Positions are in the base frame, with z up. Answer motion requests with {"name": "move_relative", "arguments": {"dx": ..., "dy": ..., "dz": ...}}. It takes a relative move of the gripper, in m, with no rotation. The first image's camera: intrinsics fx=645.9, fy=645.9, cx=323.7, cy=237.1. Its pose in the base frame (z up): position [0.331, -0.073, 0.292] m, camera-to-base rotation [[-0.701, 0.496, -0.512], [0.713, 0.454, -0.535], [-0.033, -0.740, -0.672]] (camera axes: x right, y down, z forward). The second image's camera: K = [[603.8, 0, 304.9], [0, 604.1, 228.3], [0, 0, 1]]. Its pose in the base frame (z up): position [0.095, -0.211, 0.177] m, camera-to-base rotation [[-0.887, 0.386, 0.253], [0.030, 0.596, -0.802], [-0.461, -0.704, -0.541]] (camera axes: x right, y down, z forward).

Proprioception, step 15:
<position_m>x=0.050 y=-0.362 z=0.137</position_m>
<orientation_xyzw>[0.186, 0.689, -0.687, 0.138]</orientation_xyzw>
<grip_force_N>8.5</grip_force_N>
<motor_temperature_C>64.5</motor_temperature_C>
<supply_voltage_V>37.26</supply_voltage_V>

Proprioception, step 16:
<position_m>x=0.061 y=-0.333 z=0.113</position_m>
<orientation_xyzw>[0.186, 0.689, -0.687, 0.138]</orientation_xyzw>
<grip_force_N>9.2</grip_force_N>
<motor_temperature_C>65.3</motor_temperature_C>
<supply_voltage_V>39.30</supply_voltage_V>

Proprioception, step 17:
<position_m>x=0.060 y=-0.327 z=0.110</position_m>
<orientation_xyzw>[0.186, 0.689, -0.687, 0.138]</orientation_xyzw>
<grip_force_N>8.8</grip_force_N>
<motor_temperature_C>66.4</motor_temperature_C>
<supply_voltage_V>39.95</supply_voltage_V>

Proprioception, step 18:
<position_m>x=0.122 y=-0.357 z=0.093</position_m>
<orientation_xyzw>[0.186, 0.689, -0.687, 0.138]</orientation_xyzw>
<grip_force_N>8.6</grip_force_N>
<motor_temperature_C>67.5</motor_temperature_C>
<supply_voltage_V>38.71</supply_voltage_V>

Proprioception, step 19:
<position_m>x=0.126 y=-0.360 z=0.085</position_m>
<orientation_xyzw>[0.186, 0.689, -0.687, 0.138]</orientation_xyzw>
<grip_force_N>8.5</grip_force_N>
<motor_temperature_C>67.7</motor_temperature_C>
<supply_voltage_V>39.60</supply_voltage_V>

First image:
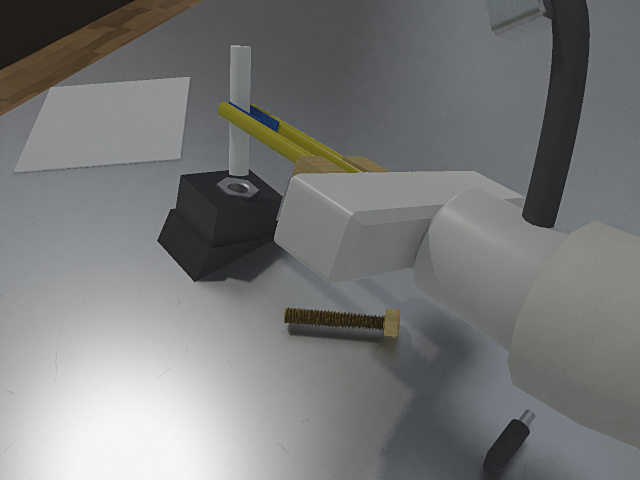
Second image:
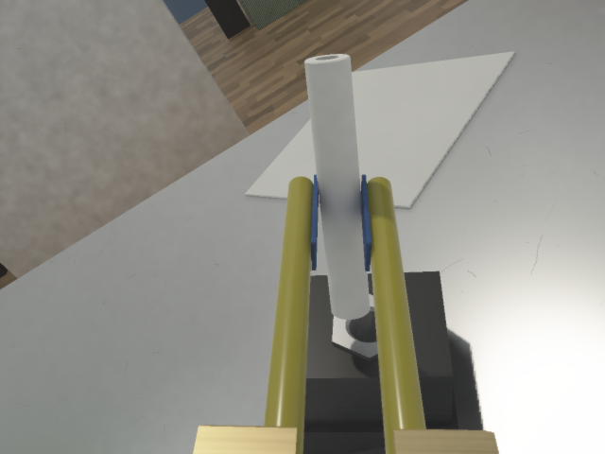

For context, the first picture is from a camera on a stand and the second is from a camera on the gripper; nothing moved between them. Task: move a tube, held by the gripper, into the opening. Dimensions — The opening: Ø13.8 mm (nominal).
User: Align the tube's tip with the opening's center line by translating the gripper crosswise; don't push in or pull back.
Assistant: {"name": "move_relative", "arguments": {"dx": -0.005, "dy": -0.004, "dz": -0.002}}
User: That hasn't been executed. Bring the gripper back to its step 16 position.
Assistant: {"name": "move_relative", "arguments": {"dx": -0.065, "dy": 0.027, "dz": 0.028}}
